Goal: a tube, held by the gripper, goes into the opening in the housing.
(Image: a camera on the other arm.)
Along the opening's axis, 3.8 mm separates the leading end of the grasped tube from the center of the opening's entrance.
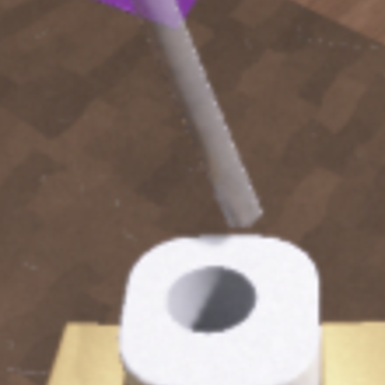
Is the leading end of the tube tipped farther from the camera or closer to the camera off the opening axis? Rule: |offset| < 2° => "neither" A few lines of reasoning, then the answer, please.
If it were straight, the tube would be seen about 47° from end-on
It's seen about 60° from end-on
Its back end leans 60 - 47 = 13° farther from the camera, so its leading end points closer to the camera
Answer: Closer
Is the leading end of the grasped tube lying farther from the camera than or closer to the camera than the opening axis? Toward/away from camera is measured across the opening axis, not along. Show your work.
Leading end at [244, 217], opening at [211, 298]
Gap along the axis ≈ 3.8 mm
Pushed straight in, it lands at [246, 239]
Its miss has a component of 55.7 px farther from the camera
Scale that way ≈ 5.79 px/mm
Offset = 55.7 / 5.79 = 9.6 mm
Answer: Farther
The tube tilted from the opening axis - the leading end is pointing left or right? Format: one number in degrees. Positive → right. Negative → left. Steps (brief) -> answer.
Leading end at [244, 217]
20 mm back along its center line: [185, 77]
If it were straight, that would be at [233, 84]
The difference has a component of 47.7 px left
At about 8.83 px/mm, that's 47.7 / 8.83 = 5.4 mm
Its back end leans asin(5.4 / 20) = 16° that way, so its leading end points right
Answer: 16
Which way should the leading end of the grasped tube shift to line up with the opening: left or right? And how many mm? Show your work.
Leading end at [244, 217], opening at [211, 298]
Gap along the axis ≈ 3.8 mm
Pushed straight in, it lands at [246, 239]
Its miss has a component of 41.8 px right
Scale that way ≈ 8.16 px/mm
Offset = 41.8 / 8.16 = 5.1 mm
Answer: Left, 5.1 mm
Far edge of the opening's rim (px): [208, 266]
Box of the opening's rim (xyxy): [165, 266, 256, 333]
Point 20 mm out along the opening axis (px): [194, 170]
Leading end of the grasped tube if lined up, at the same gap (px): [208, 276]
